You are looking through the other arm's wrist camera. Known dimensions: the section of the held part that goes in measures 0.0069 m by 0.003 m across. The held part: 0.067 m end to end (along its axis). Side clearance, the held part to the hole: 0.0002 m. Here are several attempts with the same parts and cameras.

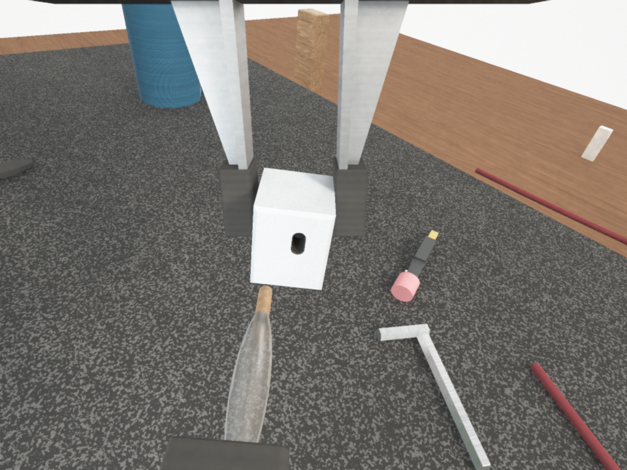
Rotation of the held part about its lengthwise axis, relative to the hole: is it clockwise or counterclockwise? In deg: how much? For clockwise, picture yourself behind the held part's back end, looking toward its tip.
0°
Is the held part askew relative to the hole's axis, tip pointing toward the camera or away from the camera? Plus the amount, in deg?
2° toward
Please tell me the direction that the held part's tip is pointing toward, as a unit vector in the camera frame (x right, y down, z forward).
[0.02, -0.61, 0.79]

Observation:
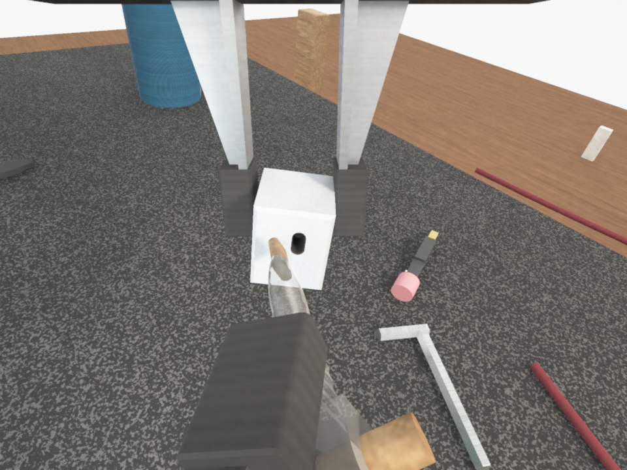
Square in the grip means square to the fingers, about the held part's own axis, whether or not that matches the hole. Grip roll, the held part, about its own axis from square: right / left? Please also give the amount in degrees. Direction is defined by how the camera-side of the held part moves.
6° left
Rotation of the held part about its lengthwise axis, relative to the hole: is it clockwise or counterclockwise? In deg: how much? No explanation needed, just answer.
33° counterclockwise
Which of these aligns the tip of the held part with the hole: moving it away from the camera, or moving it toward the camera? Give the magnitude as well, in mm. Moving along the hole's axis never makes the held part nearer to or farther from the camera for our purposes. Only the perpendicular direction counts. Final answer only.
1.7 mm away
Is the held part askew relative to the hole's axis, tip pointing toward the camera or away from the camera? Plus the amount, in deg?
3° away
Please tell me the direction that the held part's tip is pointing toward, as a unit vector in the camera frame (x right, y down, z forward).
[-0.20, -0.55, 0.81]

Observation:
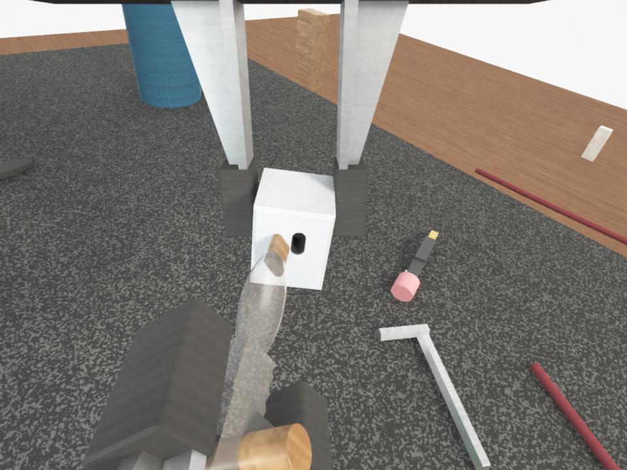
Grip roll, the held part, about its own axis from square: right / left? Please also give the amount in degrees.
5° right
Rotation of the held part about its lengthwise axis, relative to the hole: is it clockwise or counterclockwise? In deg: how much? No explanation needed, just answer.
37° counterclockwise
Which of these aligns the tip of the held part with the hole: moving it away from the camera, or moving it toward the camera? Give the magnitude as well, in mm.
0.0 mm
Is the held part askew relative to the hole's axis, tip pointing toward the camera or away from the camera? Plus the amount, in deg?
0°
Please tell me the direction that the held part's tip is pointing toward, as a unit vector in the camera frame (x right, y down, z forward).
[0.11, -0.57, 0.81]

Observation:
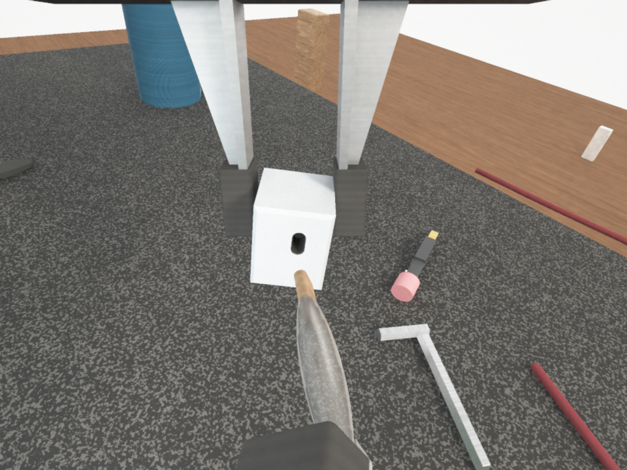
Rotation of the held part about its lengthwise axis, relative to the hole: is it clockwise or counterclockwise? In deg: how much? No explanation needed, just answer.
27° counterclockwise
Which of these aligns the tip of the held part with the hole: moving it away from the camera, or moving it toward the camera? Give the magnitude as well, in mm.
6.9 mm away
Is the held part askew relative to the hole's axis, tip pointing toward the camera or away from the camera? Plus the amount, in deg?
2° toward
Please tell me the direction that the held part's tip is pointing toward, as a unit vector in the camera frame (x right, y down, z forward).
[-0.17, -0.61, 0.77]

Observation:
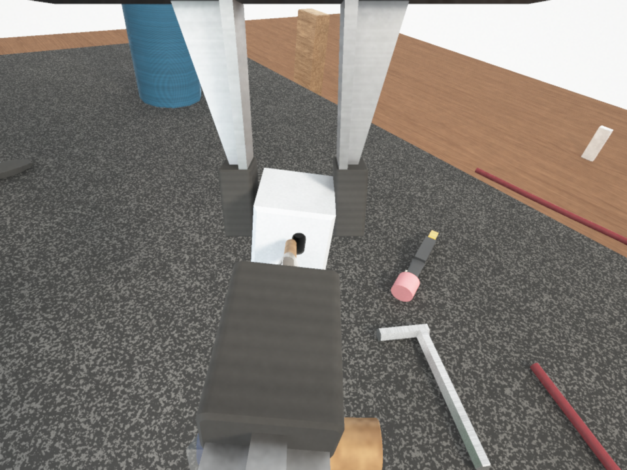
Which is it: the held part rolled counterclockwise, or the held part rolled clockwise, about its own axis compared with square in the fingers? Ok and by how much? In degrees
7° counterclockwise
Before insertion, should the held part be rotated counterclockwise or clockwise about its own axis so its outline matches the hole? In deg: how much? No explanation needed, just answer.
7° clockwise
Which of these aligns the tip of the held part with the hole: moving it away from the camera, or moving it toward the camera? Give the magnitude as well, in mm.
0.6 mm toward
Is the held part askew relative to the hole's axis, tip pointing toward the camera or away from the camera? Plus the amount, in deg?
10° away
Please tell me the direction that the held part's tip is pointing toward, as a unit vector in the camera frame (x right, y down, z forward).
[0.00, -0.43, 0.90]

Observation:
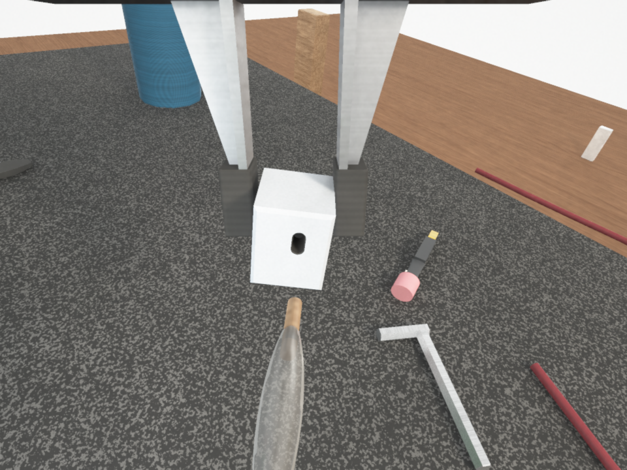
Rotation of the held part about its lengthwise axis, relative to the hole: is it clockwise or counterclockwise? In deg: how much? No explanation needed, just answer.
1° clockwise
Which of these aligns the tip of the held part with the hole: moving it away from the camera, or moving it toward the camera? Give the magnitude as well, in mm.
5.0 mm away
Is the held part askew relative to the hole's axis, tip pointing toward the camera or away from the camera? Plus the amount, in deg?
0°
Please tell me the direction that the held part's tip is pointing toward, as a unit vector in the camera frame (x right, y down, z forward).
[0.06, -0.58, 0.81]

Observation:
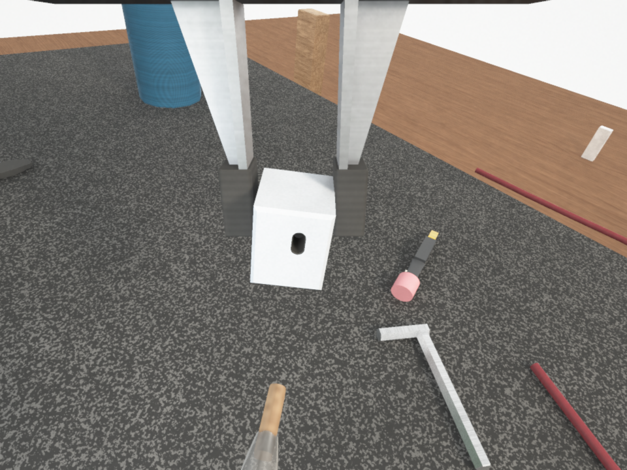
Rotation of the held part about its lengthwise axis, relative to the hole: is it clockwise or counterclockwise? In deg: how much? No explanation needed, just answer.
0°
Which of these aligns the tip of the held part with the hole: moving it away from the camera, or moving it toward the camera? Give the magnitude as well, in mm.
1.1 mm away
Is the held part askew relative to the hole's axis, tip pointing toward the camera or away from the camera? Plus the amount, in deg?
12° toward
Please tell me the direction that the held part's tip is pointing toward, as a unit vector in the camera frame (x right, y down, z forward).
[0.16, -0.72, 0.67]
